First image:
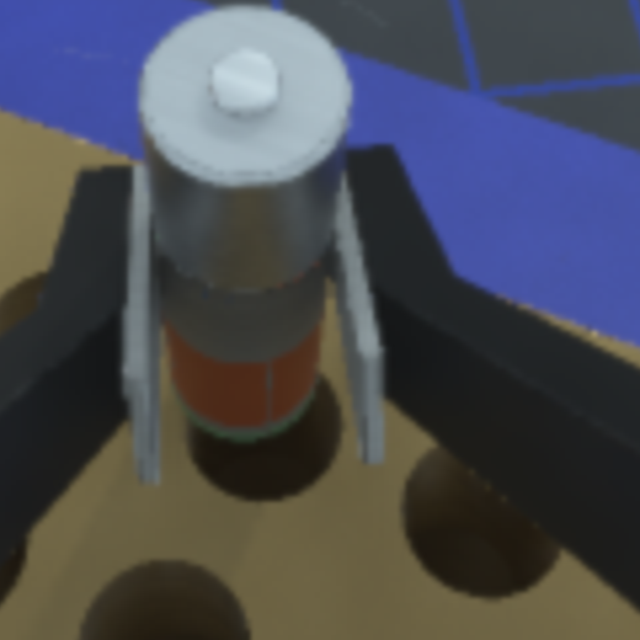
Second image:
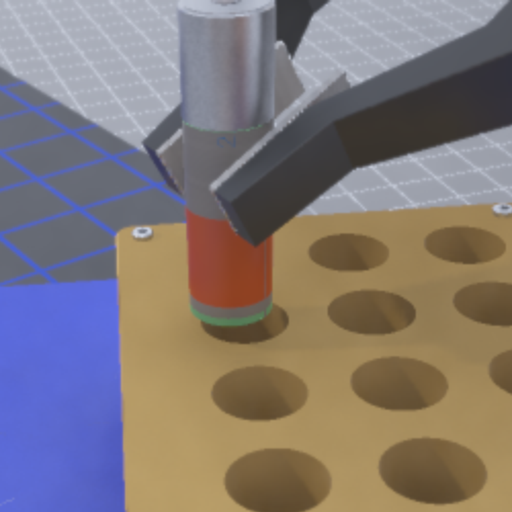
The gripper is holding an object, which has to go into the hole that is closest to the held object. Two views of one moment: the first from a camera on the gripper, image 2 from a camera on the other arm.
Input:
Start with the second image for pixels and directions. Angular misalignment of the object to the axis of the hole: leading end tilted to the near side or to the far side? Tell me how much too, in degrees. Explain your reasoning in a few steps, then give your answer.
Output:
If it were straight, the object would be seen about 60° from end-on
It's seen about 61° from end-on
Its top leans 61 - 60 = 1° to the far side, so its leading end points to the near side
Answer: Near side, 1 deg
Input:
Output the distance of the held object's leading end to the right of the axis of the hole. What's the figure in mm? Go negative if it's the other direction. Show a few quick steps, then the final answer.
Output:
Leading end at (231, 307), hole at (244, 320)
Gap along the axis ≈ 4.7 mm
Pushed straight in, it lands at (231, 330)
Its miss has a component of 13.5 px left
Scale that way ≈ 5.66 px/mm
Offset = 13.5 / 5.66 = 2.4 mm
Answer: -2.4
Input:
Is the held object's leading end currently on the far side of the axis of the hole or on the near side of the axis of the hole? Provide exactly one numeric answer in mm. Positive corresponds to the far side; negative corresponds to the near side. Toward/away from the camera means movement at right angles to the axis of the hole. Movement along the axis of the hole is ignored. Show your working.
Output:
The second image: leading end at (231, 307), hole at (244, 320)
The first image: leading end at (243, 369), hole at (263, 423)
Let g be the gap along the axis, d the offset away from the second image's camera, and s the offset to the right in the second image
s ≈ -2.4 mm
In the second image it looks 2.2 mm out along the axis: 0.86 g + 0.51 d = 2.2
In the first image it looks -1.8 mm across the axis (right is positive): 0.87 d - 0.5 s = -1.8
Solving: g = 4.6 mm, d = -3.4 mm
Answer: -3.4
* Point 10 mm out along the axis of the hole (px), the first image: (262, 385)
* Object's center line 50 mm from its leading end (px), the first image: (244, 89)
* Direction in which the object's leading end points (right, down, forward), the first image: [-0.02, 0.53, 0.85]
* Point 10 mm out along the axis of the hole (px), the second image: (244, 269)
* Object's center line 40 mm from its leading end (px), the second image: (227, 71)
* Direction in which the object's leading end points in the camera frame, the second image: [0.04, 0.78, 0.62]
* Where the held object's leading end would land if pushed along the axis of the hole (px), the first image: (244, 387)
